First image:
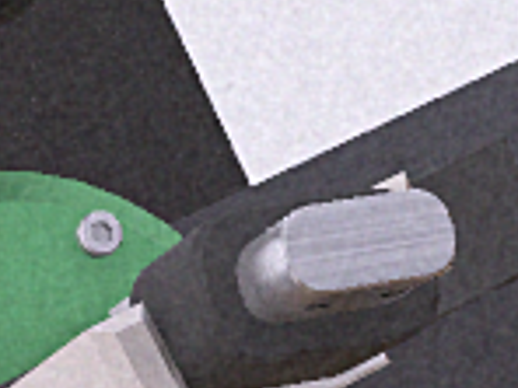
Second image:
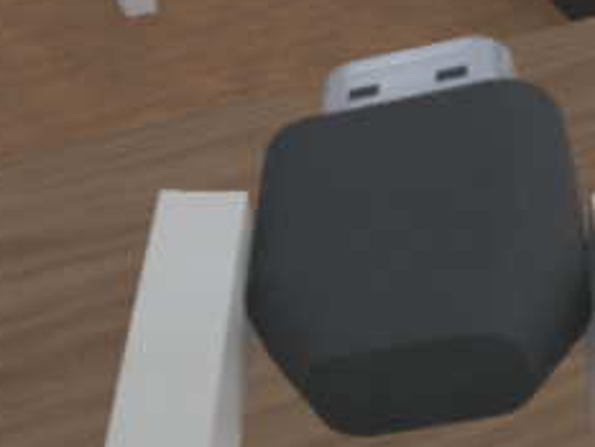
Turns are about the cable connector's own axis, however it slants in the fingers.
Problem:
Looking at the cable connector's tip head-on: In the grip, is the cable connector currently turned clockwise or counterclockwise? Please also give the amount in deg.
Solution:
clockwise, 16 deg
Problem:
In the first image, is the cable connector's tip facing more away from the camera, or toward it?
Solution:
toward
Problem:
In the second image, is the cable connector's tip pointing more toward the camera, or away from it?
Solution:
away
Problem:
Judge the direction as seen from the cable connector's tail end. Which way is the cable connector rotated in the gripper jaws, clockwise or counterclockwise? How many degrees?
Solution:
counterclockwise, 16 deg
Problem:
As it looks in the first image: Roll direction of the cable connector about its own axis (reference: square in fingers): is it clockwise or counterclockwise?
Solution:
clockwise
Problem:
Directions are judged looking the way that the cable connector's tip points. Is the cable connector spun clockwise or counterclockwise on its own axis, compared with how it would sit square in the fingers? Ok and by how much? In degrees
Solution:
counterclockwise, 16 deg
